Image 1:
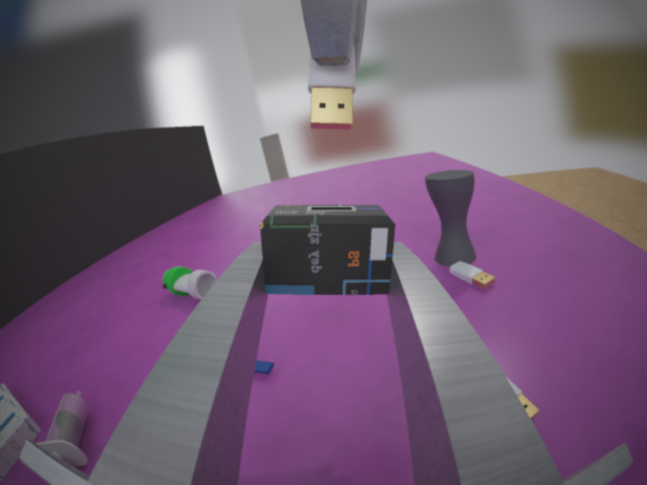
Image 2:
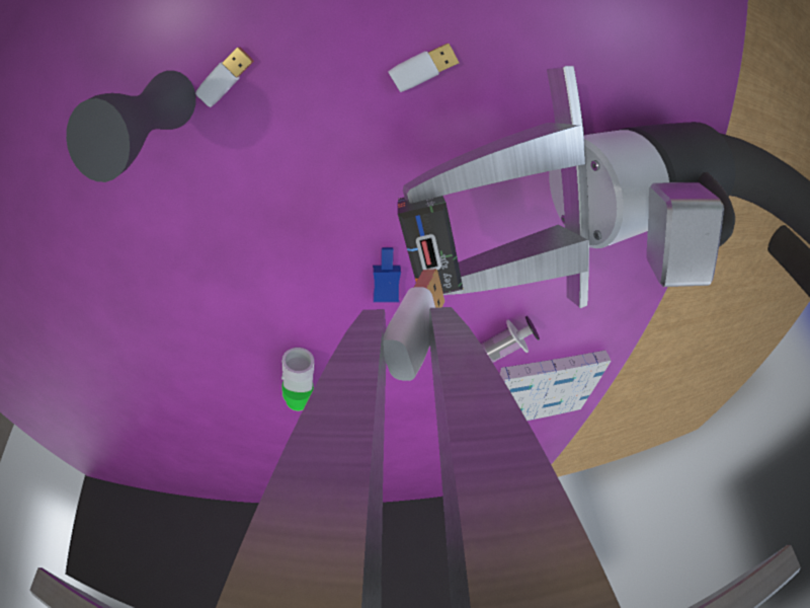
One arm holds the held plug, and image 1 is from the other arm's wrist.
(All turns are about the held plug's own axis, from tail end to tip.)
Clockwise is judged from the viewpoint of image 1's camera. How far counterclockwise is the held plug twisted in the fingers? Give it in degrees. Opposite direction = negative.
-14
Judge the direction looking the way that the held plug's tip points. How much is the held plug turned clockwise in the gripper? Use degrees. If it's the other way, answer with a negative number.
-14
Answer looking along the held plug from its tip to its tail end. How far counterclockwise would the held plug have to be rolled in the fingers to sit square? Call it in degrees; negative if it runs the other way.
14
